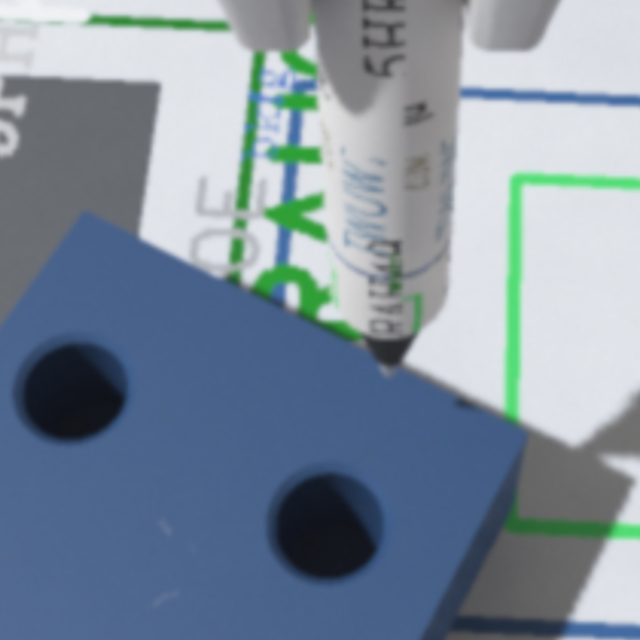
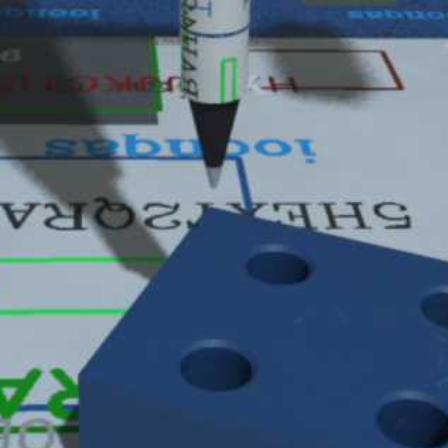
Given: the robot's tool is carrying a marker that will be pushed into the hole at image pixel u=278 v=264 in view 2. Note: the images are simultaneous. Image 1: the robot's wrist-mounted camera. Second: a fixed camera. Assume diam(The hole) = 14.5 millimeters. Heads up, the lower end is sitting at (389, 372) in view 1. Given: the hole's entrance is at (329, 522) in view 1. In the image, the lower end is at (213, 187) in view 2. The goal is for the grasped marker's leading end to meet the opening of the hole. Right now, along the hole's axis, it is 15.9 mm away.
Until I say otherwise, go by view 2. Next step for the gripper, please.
Tilt the marker's rear end 3° to the right, pivoting on its lower end. Move the marker 16 mm to the right and 5 mm nearer to the camera. Then slide it straight in.
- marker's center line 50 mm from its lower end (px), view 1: (389, 162)
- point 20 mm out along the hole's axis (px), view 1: (325, 470)
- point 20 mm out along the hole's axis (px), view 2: (286, 186)
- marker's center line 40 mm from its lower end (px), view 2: (214, 11)
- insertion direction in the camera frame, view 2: [-0.03, 0.80, 0.60]
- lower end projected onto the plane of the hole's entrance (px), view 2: (210, 247)
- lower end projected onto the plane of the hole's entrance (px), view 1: (389, 418)
